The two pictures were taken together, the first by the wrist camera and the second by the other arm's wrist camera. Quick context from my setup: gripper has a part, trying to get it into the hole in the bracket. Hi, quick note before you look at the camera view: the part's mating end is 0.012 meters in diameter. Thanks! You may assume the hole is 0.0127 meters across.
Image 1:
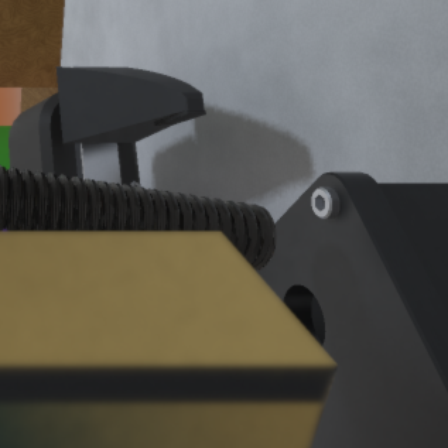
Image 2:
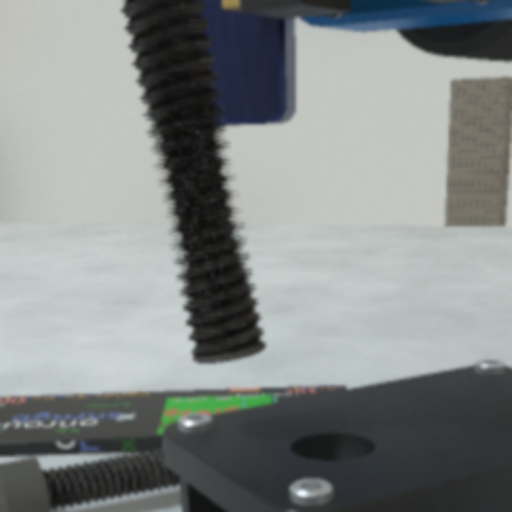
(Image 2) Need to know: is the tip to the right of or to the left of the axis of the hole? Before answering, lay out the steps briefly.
Tip at [230, 355], hole at [332, 446]
Gap along the axis ≈ 12.2 mm
Pushed straight in, it lands at [233, 430]
Its miss has a component of 98.7 px left
Scale that way ≈ 6.5 px/mm
Offset = 98.7 / 6.5 = 15.2 mm
=> Left
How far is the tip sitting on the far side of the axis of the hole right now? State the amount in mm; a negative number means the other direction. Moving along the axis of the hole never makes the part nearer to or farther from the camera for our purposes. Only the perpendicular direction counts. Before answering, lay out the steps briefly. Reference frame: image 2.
Image 2: tip at [230, 355], hole at [332, 446]
Image 1: tip at [257, 238], hole at [302, 319]
Let g be the gap along the axis, d the offset away from image 2's camera, and s the offset to the right in image 2
s ≈ -15.2 mm
In image 2 it looks 14.1 mm out along the axis: 0.94 g + 0.33 d + 0.02 s = 14.1
In image 1 it looks 4.7 mm out along the axis: 0.86 g - 0.51 d + 0.08 s = 4.7
Solving: g = 12.2 mm, d = 8.9 mm
=> 8.9
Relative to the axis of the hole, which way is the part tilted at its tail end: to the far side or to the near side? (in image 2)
Far side
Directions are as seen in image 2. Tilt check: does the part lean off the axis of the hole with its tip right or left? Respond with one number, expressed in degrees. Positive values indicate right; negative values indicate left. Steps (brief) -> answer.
Tip at [230, 355]
30 mm back along its center line: [191, 150]
If it were straight, that would be at [220, 147]
The difference has a component of 31.0 px left
At about 6.99 px/mm, that's 31.0 / 6.99 = 4.4 mm
Its tail end leans asin(4.4 / 30) = 8° that way, so its tip points right
=> 8
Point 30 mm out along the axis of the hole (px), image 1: [141, 319]
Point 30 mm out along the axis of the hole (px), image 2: [332, 239]
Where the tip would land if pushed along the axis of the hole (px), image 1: [325, 238]
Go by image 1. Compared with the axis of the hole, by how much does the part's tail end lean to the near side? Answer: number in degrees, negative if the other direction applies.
4
